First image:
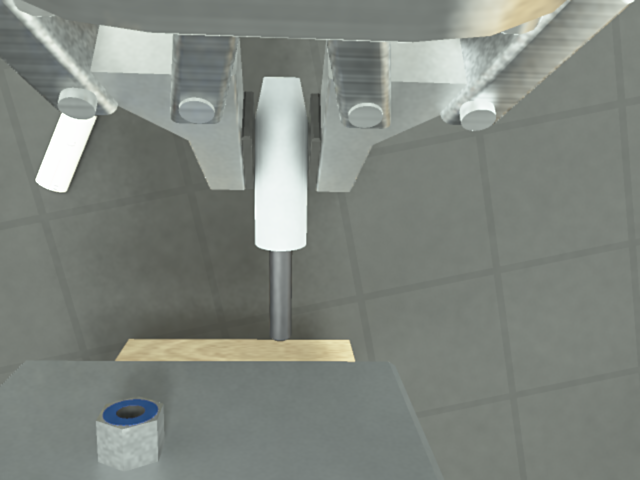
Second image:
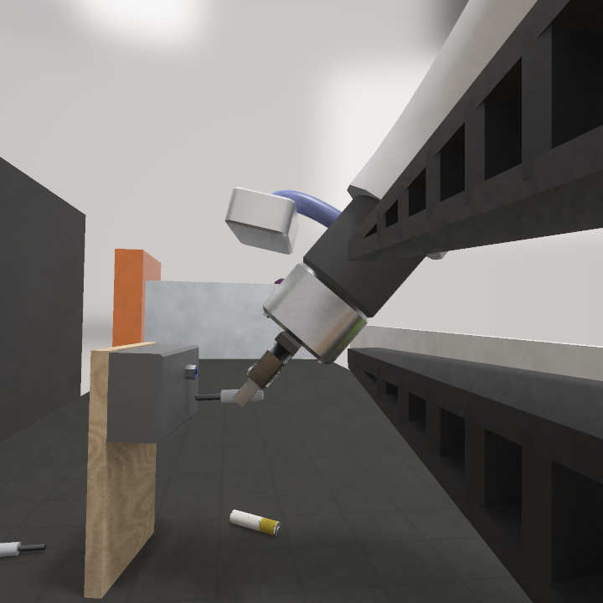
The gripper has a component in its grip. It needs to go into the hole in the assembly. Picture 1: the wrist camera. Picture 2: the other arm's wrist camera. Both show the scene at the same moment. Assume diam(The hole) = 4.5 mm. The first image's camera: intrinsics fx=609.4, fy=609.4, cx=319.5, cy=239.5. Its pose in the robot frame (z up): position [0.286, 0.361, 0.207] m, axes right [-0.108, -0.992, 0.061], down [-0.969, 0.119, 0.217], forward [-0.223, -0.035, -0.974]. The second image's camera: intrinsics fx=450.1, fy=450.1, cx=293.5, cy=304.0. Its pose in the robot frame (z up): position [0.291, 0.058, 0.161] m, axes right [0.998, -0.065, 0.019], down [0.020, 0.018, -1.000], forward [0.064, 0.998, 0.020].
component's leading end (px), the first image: (280, 338)
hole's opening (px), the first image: (130, 412)
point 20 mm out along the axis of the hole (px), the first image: (125, 291)
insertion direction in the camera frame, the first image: [-0.03, 0.98, 0.22]
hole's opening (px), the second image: (196, 372)
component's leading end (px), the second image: (195, 397)
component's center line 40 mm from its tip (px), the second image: (254, 395)
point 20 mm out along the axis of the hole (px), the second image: (223, 373)
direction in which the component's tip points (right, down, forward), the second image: [-1.00, 0.06, 0.06]
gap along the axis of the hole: 7 mm
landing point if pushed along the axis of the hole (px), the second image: (185, 397)
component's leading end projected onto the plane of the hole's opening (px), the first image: (279, 374)

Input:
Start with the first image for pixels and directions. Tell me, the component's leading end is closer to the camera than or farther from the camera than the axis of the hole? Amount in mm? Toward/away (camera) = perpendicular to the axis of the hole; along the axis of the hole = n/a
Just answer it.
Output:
farther, 11 mm

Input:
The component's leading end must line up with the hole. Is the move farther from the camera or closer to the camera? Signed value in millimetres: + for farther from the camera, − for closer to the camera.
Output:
-11

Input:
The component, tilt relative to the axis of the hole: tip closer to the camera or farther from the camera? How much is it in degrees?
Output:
farther, 4°

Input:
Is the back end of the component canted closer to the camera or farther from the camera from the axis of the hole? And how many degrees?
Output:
closer, 4°
